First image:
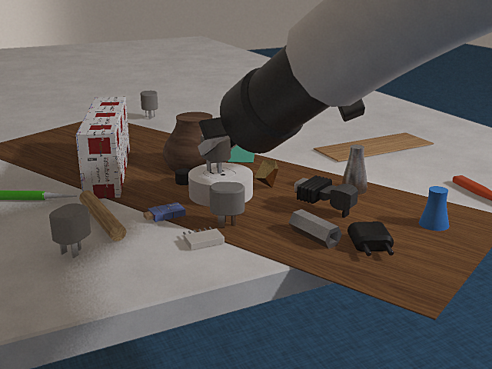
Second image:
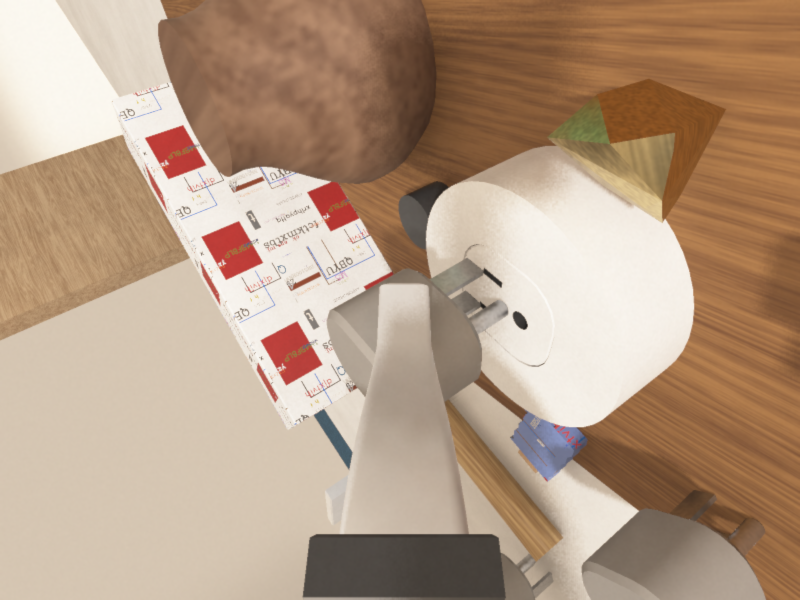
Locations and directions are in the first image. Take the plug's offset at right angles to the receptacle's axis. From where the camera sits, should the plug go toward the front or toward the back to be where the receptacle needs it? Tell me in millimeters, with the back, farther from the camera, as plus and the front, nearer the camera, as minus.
-4.8 mm
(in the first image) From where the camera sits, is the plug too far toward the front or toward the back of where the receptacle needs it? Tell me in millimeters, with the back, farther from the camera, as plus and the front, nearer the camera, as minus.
+4.8 mm
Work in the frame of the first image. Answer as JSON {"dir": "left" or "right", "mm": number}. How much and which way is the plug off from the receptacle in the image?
{"dir": "left", "mm": 3.1}
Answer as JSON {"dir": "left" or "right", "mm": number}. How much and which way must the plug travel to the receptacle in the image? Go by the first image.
{"dir": "right", "mm": 3.1}
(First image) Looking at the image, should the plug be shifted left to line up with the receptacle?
No
